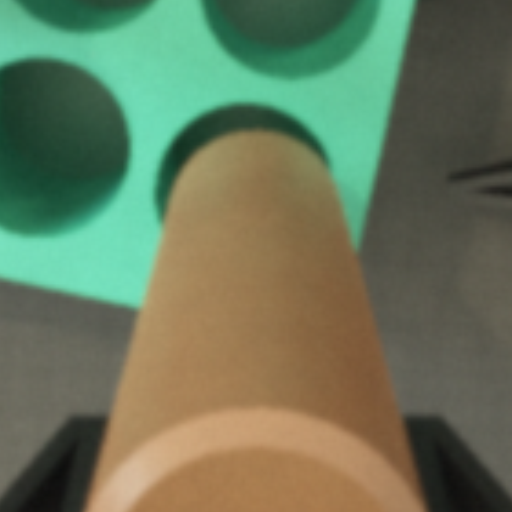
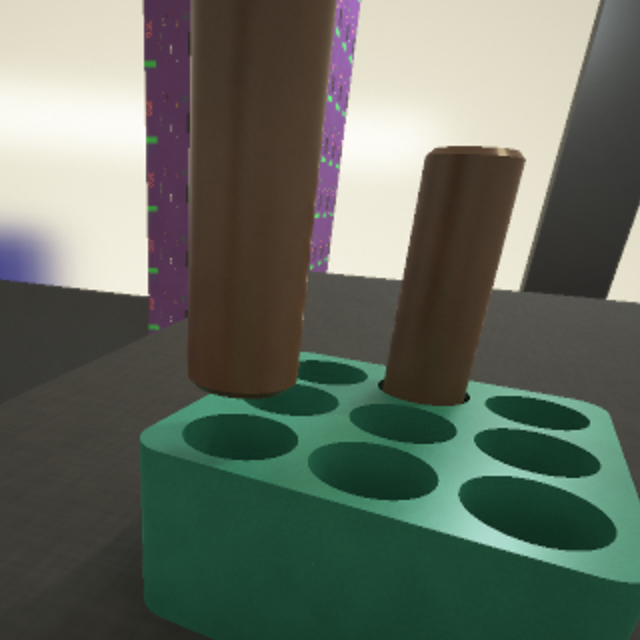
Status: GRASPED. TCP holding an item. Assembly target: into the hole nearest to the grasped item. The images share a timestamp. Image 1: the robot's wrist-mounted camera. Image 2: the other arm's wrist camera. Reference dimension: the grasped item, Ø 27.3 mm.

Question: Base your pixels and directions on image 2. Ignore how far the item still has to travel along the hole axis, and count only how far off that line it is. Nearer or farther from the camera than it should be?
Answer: nearer
